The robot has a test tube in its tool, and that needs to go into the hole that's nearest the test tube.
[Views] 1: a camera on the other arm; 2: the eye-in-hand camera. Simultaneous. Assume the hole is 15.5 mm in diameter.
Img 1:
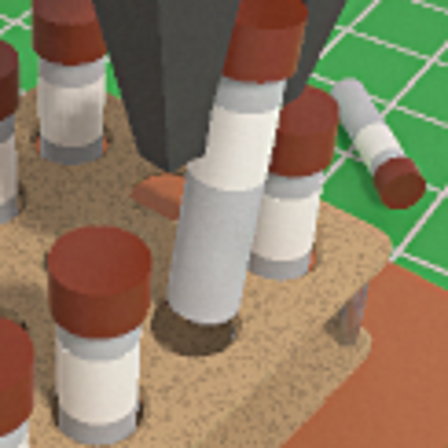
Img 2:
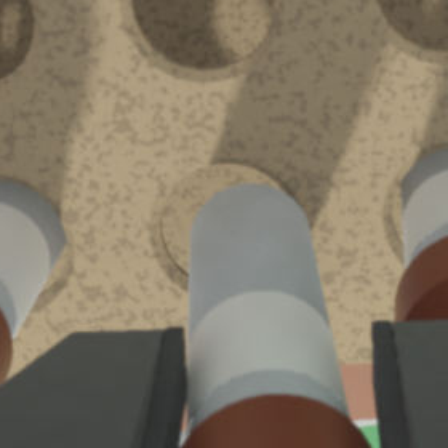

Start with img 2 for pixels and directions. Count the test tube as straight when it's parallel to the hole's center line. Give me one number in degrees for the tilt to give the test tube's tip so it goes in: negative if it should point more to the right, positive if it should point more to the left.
-7°

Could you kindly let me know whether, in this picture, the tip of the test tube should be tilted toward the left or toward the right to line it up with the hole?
The tip should be tilted toward the right.

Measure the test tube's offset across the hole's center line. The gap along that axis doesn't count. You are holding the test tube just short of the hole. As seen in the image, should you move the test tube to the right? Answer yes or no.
No

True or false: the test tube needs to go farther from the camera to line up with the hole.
True

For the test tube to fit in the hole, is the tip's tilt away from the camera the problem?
Yes

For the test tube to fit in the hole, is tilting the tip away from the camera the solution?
No

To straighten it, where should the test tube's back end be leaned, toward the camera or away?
It should be leaned away from the camera.
